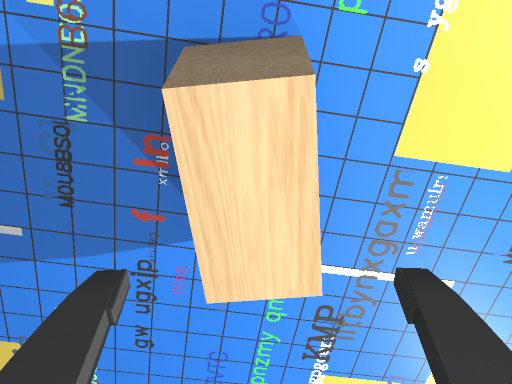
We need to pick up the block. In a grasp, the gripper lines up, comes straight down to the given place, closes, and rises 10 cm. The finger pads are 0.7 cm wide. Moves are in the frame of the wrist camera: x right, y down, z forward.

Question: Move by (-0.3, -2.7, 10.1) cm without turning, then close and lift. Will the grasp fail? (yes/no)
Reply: no

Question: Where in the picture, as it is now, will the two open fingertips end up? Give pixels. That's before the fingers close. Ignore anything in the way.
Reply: (176, 188) and (329, 187)

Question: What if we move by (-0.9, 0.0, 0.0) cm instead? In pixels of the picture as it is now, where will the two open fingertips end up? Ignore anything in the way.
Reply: (98, 276) and (362, 274)

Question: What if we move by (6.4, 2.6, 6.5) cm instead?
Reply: (314, 309) and (496, 308)
